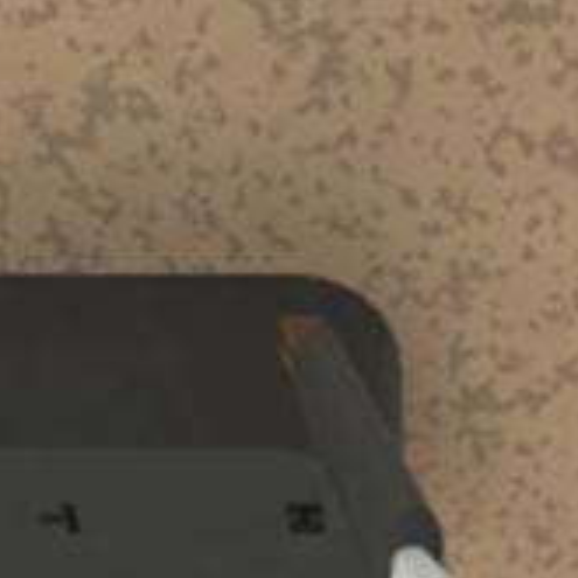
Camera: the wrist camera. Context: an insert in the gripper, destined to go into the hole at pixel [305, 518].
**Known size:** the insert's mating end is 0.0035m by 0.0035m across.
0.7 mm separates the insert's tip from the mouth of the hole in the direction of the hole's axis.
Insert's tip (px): [300, 333]
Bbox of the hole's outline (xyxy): [285, 503, 325, 533]
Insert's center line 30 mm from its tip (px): [388, 524]
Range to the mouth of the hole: 13.7 cm
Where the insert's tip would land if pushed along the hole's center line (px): [301, 329]

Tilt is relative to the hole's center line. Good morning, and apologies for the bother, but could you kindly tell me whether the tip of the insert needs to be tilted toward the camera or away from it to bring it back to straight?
Toward

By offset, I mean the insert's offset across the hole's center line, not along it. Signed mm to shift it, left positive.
-2.7 mm

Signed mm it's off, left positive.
2.7 mm

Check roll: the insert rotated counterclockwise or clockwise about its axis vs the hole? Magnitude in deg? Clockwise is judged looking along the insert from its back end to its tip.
Unclear from this view: probably between 15 degrees clockwise and 17 degrees counterclockwise. I'd look again from closer, or from another side.

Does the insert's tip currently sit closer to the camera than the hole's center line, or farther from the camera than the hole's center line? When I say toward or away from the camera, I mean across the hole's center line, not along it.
Closer

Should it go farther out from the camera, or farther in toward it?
Farther out from the camera, 22.2 mm.

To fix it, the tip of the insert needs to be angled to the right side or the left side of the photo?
It needs to be angled to the right side.

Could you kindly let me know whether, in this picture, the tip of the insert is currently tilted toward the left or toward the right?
The tip is tilted toward the left.
